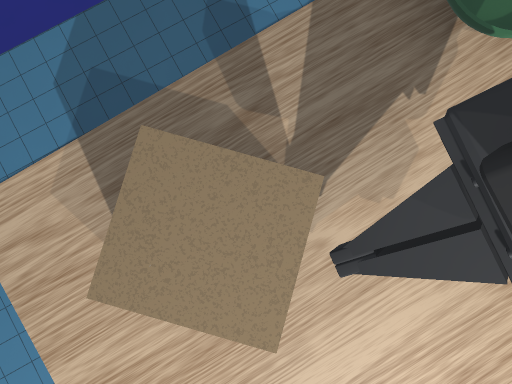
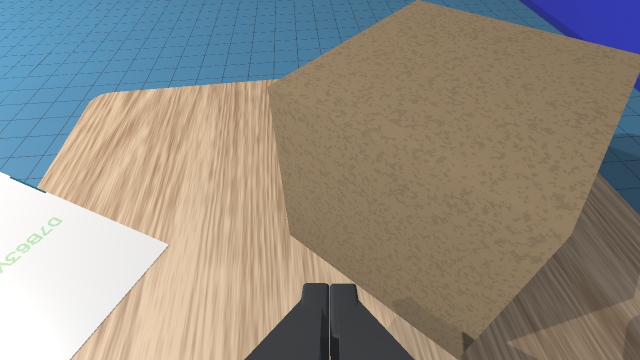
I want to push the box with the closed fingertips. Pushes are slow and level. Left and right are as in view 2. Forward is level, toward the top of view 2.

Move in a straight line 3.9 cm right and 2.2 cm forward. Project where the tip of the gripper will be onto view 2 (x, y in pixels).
(443, 245)

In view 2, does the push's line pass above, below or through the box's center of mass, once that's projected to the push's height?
Below it

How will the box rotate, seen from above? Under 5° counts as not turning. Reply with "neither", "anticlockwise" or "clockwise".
anticlockwise
